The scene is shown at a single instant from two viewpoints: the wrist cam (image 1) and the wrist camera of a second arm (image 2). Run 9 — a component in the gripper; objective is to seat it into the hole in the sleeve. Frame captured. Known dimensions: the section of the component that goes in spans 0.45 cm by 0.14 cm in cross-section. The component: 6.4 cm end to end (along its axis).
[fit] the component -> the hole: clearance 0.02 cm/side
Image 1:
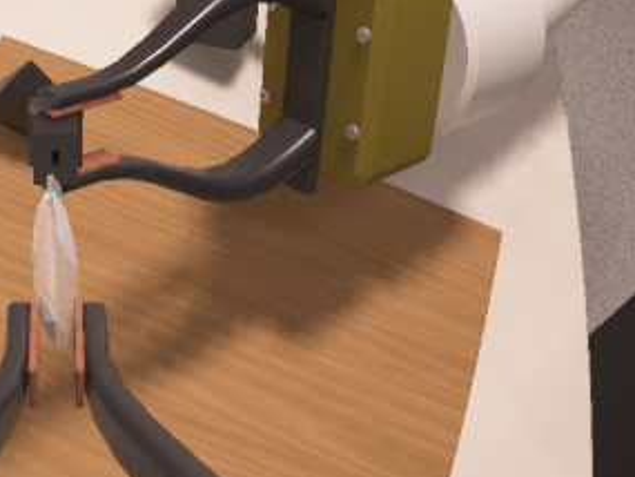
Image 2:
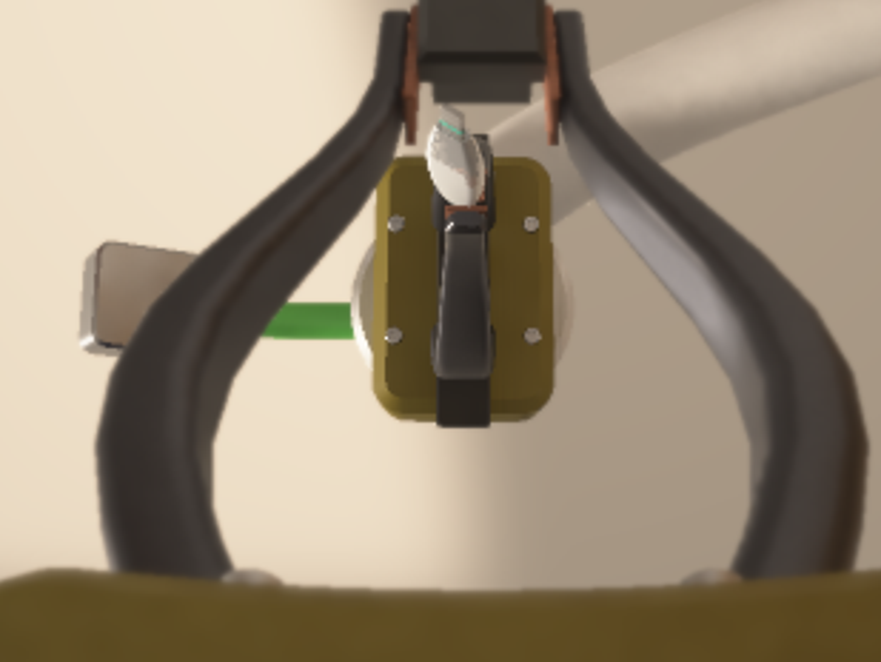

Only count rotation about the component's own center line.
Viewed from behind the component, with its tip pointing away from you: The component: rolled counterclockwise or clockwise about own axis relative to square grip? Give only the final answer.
counterclockwise
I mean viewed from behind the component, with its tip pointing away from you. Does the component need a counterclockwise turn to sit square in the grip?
no
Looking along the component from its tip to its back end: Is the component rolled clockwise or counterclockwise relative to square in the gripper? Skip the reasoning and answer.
clockwise
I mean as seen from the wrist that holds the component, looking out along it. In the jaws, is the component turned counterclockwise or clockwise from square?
counterclockwise
